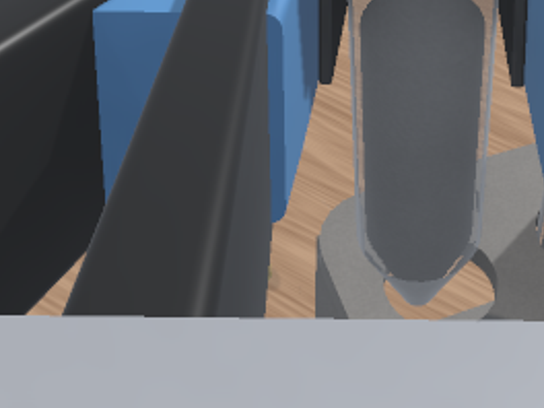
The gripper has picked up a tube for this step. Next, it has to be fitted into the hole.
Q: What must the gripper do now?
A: Tilt the tube's top 2° right and 4° away from the camera, pivoting on its tip. Move the tube 4.3 mm right and 10.7 mm away from the camera. Then push it straight in.
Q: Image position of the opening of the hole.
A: x=440, y=280
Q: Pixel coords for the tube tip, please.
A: x=417, y=293
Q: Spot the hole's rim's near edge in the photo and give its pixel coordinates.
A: x=435, y=330
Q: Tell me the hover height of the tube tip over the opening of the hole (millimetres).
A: 9.3
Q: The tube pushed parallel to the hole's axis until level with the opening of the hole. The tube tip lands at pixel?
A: x=414, y=323
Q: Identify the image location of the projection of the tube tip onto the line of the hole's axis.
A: x=444, y=250
